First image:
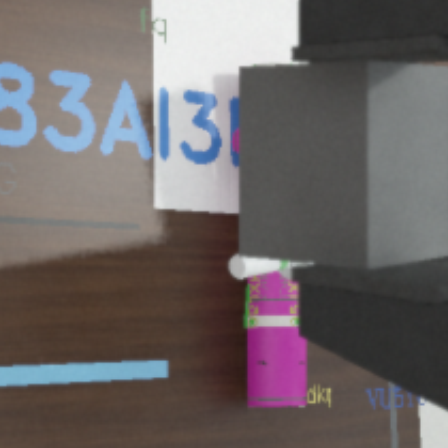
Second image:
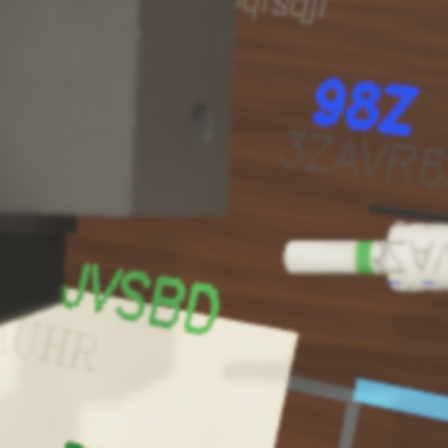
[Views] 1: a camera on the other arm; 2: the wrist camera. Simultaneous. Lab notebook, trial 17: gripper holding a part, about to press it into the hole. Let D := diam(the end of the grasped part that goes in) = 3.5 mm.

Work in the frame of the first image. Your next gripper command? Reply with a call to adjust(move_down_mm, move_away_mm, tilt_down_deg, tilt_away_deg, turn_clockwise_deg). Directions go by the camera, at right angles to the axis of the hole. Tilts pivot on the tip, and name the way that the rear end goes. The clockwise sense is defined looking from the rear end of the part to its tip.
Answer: adjust(-9.6, -25.6, 2, 2, 0)

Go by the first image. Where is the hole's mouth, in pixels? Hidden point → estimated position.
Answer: [367, 185]

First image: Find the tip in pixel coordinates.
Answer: [237, 267]

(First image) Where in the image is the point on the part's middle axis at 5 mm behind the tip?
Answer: [259, 262]

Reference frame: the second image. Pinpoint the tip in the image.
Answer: [291, 257]

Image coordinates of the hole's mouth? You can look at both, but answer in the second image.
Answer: [201, 124]

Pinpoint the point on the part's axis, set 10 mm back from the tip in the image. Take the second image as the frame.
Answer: [376, 257]

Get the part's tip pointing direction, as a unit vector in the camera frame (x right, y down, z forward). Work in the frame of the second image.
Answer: [-0.97, 0.02, 0.23]

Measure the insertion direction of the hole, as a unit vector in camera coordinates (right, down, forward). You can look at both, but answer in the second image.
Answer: [-0.98, -0.03, 0.21]

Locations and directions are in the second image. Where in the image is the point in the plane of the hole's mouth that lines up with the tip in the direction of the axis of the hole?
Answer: [289, 257]

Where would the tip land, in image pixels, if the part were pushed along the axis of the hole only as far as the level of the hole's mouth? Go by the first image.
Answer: [236, 267]
